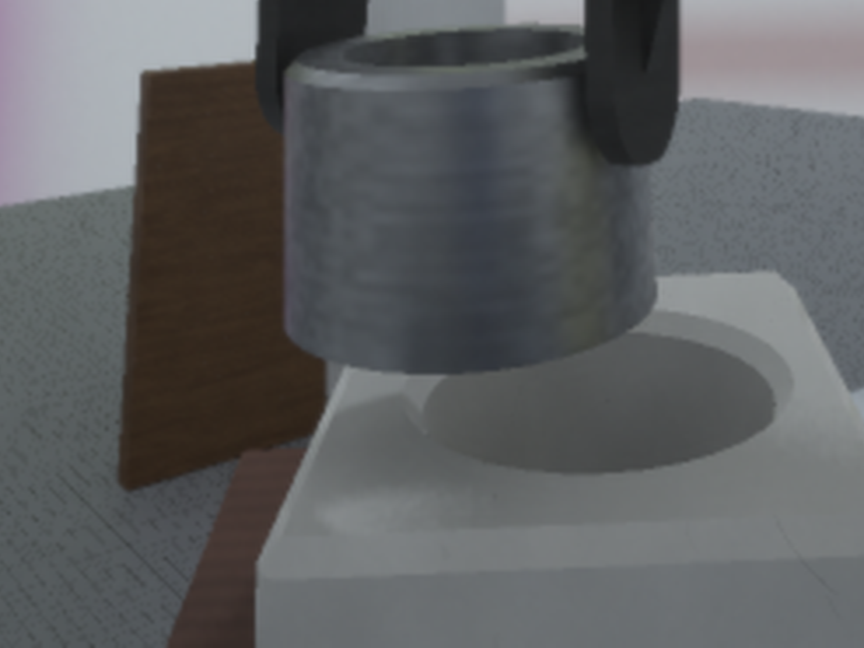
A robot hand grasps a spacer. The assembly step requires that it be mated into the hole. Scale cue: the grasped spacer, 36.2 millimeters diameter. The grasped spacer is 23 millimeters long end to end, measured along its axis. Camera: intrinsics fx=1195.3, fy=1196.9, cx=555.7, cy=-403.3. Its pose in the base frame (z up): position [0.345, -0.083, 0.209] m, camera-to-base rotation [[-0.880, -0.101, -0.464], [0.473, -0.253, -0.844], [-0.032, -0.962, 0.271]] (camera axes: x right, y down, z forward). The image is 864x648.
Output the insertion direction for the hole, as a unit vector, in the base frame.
[-0.03, -0.04, -1.00]
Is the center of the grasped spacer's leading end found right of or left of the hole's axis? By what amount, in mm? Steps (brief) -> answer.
Leading end at [473, 298], hole at [597, 377]
Gap along the axis ≈ 11.4 mm
Pushed straight in, it lands at [476, 429]
Its miss has a component of 122.9 px left
Scale that way ≈ 9.97 px/mm
Offset = 122.9 / 9.97 = 12.3 mm
Answer: 12.3 mm left
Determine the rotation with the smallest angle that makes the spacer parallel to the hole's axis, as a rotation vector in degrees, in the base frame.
[0, 0, 0]
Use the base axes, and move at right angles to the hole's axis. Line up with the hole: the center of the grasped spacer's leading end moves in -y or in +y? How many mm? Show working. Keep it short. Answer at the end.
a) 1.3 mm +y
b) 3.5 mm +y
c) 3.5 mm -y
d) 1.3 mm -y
Move right ≈ 12.3 mm, along [-0.89, 0.45, 0.01]
Move away from the camera ≈ 10.2 mm, along [-0.45, -0.89, 0.05]
y: 12.3 × 0.45 + 10.2 × -0.89 = -3.5 mm
Answer: c
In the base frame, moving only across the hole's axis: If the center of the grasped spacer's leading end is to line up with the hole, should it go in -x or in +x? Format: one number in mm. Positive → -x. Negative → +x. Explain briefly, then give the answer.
Move right ≈ 12.3 mm, along [-0.89, 0.45, 0.01]
Move away from the camera ≈ 10.2 mm, along [-0.45, -0.89, 0.05]
x: 12.3 × -0.89 + 10.2 × -0.45 = -15.5 mm
Answer: 15.5
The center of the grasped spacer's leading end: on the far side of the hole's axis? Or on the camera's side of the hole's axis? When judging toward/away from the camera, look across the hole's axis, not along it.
Camera's side
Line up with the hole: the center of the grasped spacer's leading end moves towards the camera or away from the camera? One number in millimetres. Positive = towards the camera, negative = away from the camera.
-10.2
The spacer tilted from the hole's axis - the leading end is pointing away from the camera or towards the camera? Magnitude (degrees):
0 degrees
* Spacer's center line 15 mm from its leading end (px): [468, 133]
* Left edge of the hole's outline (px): [423, 387]
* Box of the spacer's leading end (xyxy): [285, 241, 656, 374]
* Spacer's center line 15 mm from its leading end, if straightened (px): [469, 133]
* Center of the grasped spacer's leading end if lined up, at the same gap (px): [592, 258]
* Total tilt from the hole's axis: 0 degrees
